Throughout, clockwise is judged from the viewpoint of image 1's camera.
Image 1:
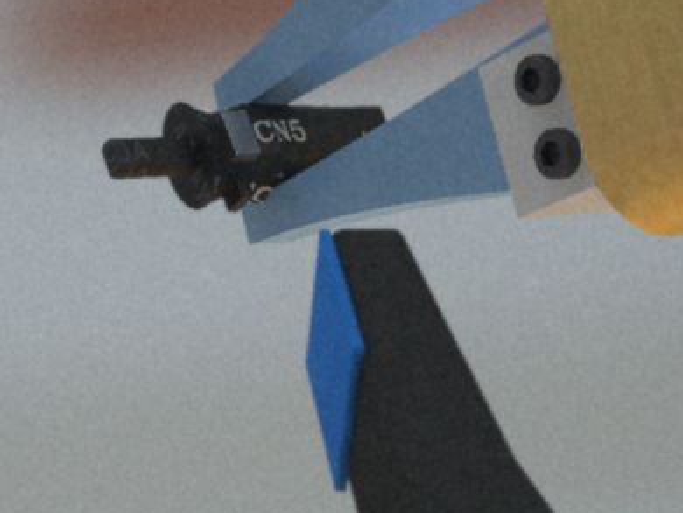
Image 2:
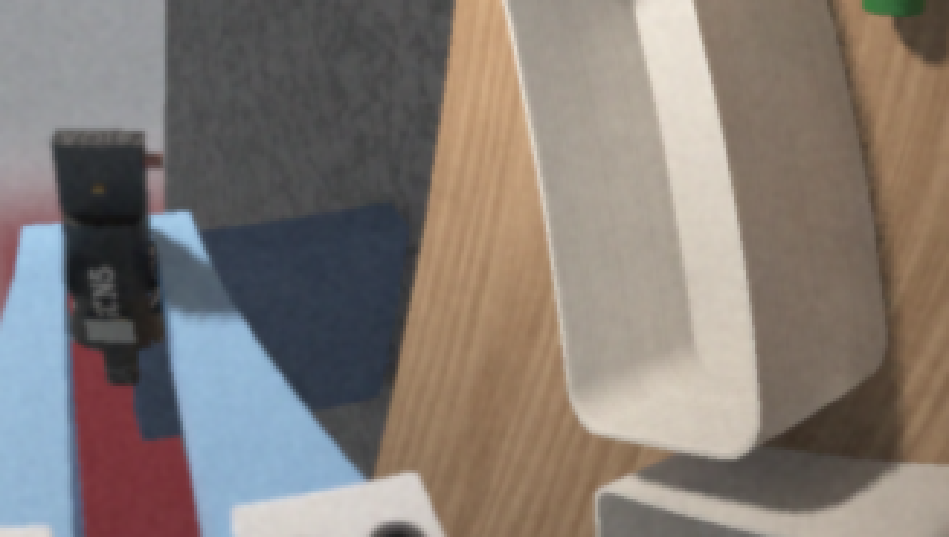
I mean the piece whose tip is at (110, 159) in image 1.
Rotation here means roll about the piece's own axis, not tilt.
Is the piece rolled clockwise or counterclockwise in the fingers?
Counterclockwise
